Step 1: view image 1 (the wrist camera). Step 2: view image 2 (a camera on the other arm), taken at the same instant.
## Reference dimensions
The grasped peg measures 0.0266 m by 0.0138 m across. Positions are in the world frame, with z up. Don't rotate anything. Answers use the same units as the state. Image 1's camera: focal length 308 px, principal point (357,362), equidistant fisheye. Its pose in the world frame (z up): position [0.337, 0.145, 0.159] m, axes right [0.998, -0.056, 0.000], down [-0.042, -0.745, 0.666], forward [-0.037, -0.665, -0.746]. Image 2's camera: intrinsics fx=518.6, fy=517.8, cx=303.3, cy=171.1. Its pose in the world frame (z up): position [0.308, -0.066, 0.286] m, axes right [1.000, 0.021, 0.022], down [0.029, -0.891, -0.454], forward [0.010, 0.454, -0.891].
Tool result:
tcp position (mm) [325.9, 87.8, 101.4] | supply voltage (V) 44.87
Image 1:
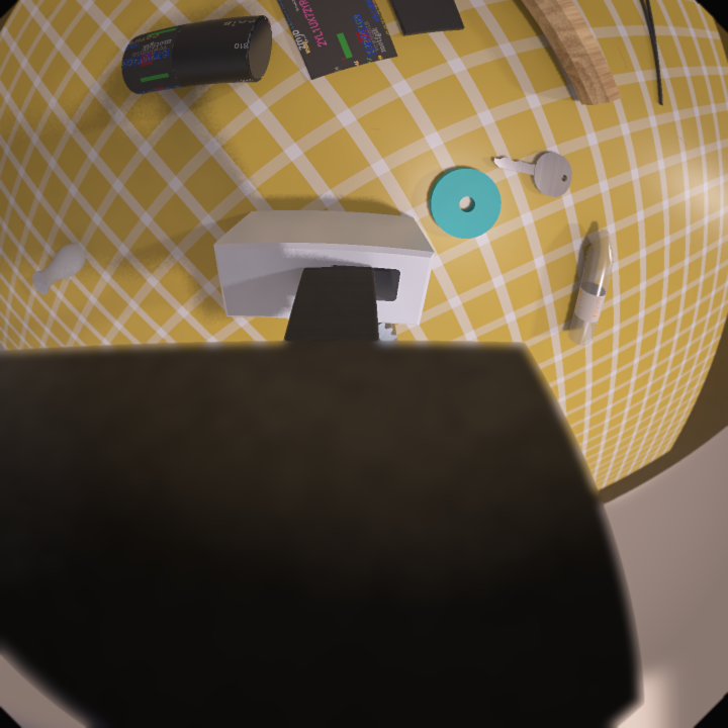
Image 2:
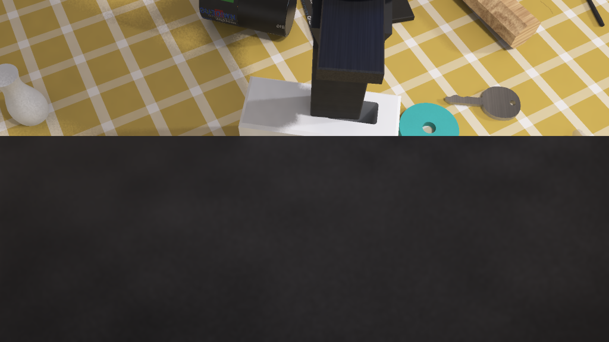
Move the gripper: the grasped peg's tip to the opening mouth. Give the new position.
[335.3, 86.4, 100.6]
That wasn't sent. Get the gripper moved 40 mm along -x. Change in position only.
[-40.0, 0.0, 0.0]
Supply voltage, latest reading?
44.87 V
